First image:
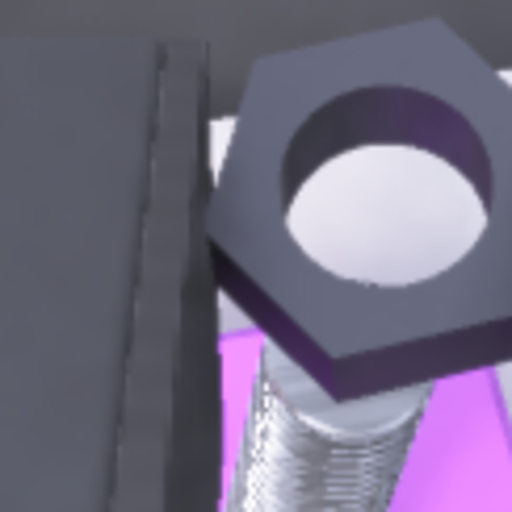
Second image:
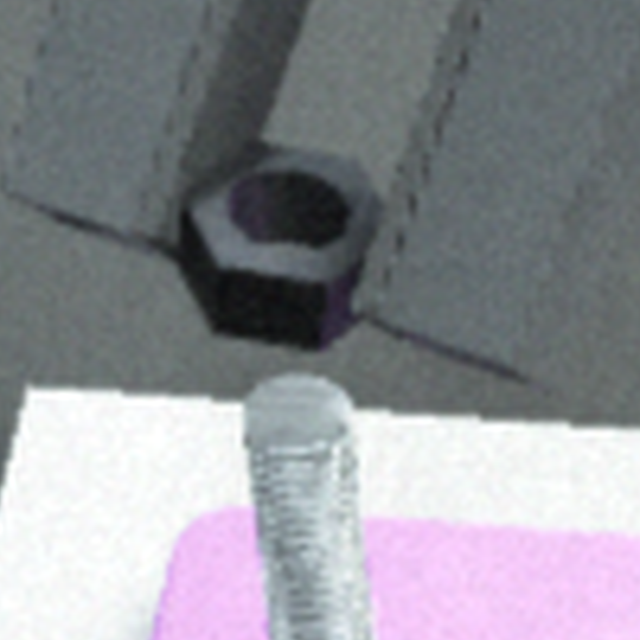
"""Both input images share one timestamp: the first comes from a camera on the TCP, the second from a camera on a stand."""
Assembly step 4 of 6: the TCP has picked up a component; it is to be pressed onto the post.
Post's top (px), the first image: [351, 355]
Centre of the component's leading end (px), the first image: [386, 240]
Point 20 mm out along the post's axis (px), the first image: [410, 163]
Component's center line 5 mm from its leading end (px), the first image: [386, 199]
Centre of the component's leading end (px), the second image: [281, 284]
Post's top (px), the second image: [296, 411]
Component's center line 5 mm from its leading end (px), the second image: [286, 230]
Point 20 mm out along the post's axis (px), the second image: [272, 207]
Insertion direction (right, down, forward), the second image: [-0.01, 0.63, 0.78]
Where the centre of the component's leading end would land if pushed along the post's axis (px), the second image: [296, 411]
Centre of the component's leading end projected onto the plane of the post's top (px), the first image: [351, 355]
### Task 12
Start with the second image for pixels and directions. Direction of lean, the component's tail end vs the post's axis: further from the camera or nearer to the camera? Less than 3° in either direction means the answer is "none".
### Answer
none
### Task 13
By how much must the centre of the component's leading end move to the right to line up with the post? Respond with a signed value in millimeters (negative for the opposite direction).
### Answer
0.0
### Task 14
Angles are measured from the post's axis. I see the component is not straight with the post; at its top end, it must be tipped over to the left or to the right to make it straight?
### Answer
It must be tipped to the left.
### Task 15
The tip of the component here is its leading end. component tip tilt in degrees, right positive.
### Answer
-9
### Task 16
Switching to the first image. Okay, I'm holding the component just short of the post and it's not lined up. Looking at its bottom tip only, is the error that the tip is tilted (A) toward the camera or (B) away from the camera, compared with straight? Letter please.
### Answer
B
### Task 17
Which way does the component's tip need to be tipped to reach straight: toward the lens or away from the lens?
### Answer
Toward the lens, by 7°.
